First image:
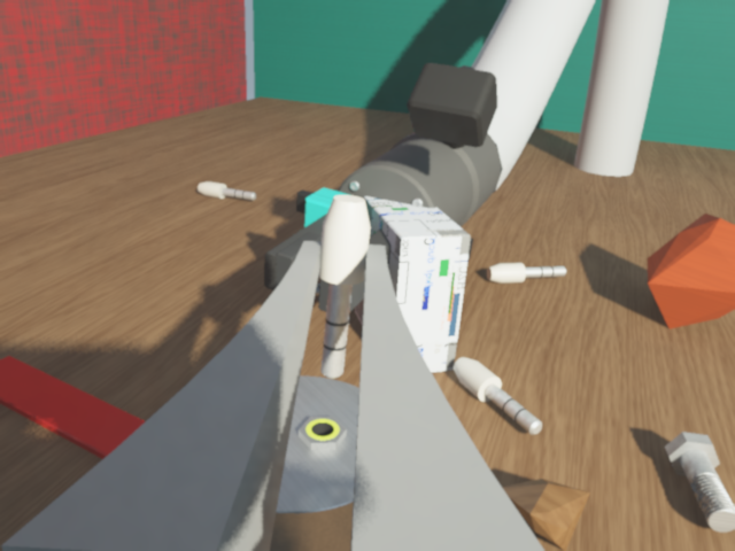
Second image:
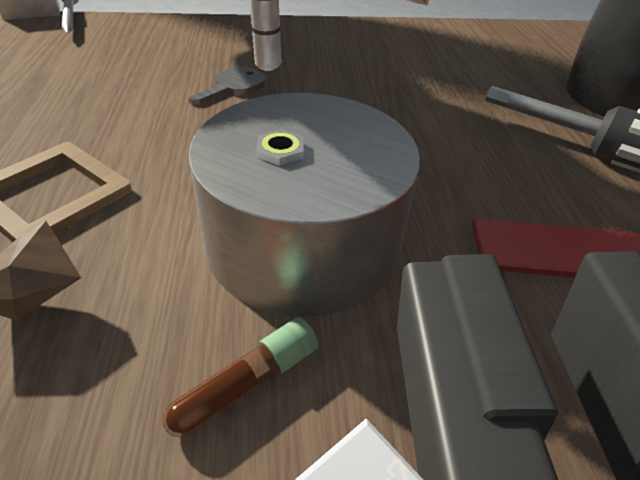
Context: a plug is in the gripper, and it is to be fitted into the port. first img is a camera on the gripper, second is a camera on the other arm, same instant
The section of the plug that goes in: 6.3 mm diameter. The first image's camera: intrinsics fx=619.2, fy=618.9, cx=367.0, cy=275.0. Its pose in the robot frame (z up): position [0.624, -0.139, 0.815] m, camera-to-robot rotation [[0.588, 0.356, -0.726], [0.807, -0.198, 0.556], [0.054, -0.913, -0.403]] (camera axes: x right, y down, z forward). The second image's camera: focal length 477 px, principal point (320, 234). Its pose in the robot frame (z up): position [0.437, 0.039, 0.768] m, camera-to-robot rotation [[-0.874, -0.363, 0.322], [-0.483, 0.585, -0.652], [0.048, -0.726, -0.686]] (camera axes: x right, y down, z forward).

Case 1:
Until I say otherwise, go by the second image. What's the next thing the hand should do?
Swing the plug's top 4° away from the camera, pivoting on its leading end. Shift the plug 3 mm right and 1 mm towards the camera. Then slide it straight in.
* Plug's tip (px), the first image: (331, 374)
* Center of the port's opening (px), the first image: (322, 429)
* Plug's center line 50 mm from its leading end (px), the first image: (348, 204)
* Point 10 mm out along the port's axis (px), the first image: (323, 401)
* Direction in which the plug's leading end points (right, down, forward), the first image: [-0.11, 0.93, 0.34]
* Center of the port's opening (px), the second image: (280, 142)
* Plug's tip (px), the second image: (268, 65)
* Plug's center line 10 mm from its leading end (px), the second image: (265, 24)
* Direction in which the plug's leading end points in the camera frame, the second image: [-0.03, 0.67, 0.74]
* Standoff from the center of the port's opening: 21 mm
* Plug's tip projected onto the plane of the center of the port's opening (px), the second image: (270, 140)
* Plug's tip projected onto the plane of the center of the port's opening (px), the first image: (329, 433)

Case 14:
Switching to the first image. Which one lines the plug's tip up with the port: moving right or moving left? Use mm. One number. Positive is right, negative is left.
-2

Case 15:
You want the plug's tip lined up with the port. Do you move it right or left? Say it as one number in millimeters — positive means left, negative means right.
2
